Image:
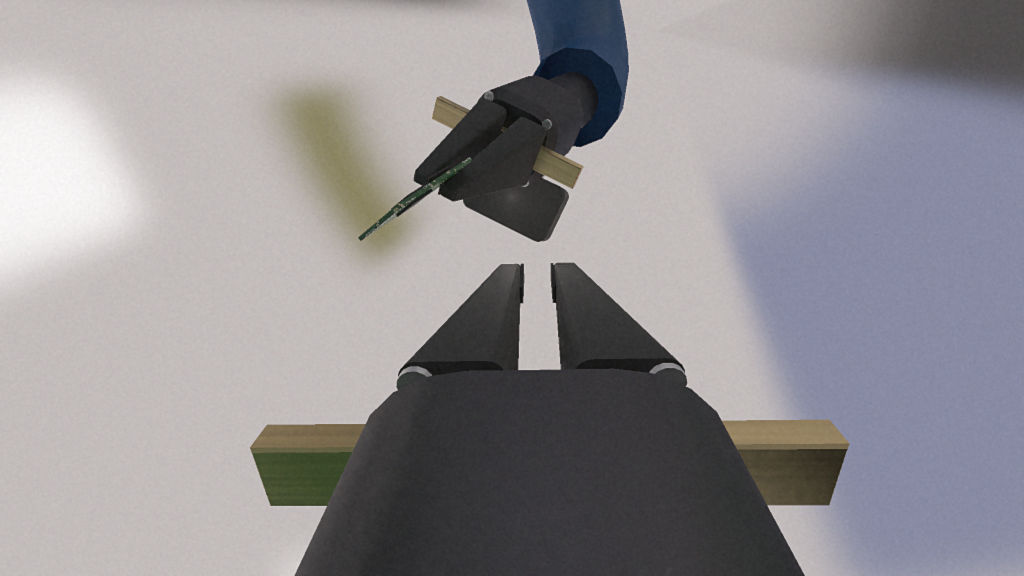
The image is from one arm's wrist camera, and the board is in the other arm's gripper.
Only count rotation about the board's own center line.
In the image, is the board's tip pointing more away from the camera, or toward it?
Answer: Toward

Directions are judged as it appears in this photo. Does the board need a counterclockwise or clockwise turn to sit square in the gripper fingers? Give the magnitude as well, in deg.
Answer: Counterclockwise, 31.0°
